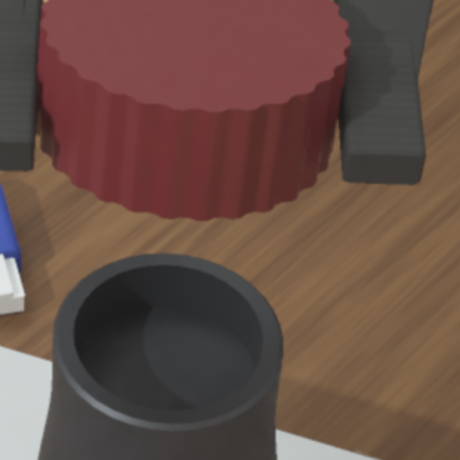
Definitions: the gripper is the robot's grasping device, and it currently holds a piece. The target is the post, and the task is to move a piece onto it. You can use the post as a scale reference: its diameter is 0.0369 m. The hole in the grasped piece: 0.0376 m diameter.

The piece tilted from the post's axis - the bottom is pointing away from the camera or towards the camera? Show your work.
Bottom at [183, 129]
10 mm back along its center line: [189, 72]
If it were straight, that would be at [187, 78]
The difference has a component of 7.6 px away from the camera
At about 4.8 px/mm, that's 7.6 / 4.8 = 1.6 mm
Its tail end leans asin(1.6 / 10) = 9° that way, so its bottom points towards the camera
Final answer: towards
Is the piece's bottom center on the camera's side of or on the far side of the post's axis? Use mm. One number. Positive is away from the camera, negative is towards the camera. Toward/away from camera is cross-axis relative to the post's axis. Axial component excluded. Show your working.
Bottom at [183, 129], post at [167, 335]
Gap along the axis ≈ 44.8 mm
Pushed straight on, it lands at [167, 329]
Its miss has a component of 5.8 px away from the camera
Scale that way ≈ 4.79 px/mm
Offset = 5.8 / 4.79 = 1.2 mm
Final answer: 1.2
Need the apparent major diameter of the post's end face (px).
222 px
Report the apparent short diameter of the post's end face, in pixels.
168 px
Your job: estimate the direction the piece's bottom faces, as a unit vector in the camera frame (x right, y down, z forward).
[-0.02, 0.80, 0.60]
